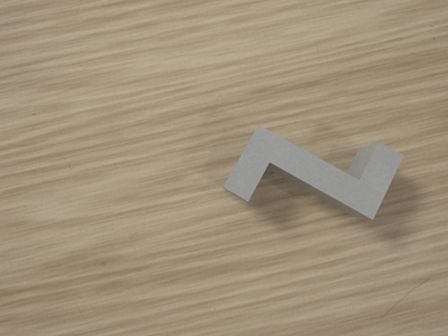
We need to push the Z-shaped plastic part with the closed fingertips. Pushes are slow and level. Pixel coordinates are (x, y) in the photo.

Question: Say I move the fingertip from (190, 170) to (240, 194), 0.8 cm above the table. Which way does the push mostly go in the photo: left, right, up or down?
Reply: right

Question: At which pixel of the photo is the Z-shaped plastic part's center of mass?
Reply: (308, 172)

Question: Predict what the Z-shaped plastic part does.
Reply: It slides, and turns counterclockwise by about 10° (seen from above).
